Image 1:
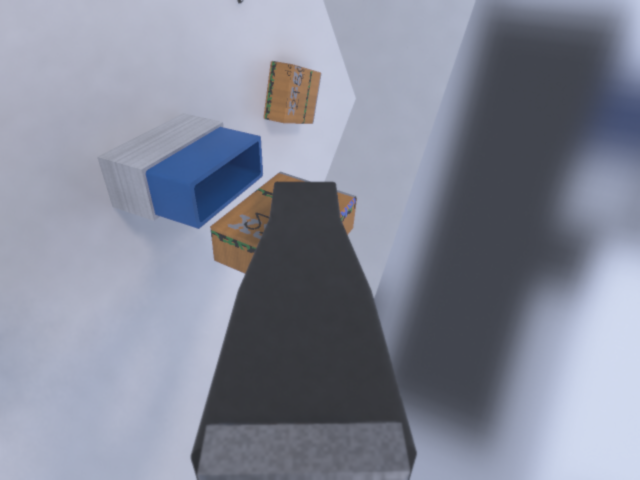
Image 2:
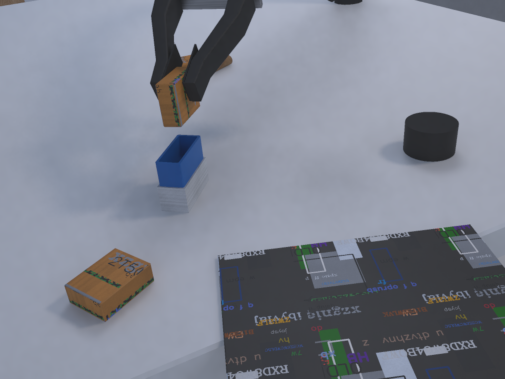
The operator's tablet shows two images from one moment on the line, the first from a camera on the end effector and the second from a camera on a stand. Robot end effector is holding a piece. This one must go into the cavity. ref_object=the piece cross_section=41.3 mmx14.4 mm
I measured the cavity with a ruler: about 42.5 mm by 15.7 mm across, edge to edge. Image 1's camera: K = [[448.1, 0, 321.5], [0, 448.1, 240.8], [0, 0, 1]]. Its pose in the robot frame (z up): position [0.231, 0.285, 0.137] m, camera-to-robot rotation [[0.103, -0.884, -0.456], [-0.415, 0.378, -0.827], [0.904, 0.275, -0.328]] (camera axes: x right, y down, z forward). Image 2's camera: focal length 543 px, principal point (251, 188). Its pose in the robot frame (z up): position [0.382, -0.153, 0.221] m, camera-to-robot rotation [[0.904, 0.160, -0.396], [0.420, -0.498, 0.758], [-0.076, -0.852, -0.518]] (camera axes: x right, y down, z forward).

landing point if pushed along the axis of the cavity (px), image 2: (186, 138)
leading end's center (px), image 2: (182, 116)
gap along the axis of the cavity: 18.4 mm
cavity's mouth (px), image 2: (178, 148)
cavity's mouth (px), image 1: (231, 179)
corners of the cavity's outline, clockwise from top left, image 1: (193, 186), (258, 140), (260, 174), (199, 223)
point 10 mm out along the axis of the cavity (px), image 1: (253, 185)
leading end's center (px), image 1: (248, 212)
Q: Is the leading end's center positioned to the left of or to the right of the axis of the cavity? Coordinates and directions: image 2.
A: right
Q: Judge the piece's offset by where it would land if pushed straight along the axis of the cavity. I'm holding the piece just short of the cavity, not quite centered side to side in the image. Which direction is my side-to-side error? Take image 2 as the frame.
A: Rightward.
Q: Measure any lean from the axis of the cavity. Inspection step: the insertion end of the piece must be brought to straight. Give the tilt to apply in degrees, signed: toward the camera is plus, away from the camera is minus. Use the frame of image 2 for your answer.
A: -3°
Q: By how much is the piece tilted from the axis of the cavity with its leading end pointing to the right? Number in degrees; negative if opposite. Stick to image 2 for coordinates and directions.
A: 1
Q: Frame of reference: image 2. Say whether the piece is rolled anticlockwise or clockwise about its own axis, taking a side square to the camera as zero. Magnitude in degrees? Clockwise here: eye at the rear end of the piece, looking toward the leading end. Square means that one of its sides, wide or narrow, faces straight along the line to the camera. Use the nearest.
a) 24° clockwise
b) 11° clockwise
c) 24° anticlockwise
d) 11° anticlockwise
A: a
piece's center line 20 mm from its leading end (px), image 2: (178, 91)
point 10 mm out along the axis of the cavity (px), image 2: (176, 136)
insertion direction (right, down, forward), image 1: [-0.90, -0.27, 0.33]
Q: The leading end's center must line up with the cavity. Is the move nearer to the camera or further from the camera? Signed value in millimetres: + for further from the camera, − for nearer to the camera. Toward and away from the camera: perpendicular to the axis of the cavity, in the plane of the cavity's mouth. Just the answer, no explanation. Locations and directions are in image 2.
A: -15.2
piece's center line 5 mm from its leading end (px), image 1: (260, 217)
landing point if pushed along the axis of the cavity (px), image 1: (205, 199)
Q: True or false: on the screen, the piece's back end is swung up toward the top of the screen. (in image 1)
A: False
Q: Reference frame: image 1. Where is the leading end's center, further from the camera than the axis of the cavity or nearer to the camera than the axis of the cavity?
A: nearer
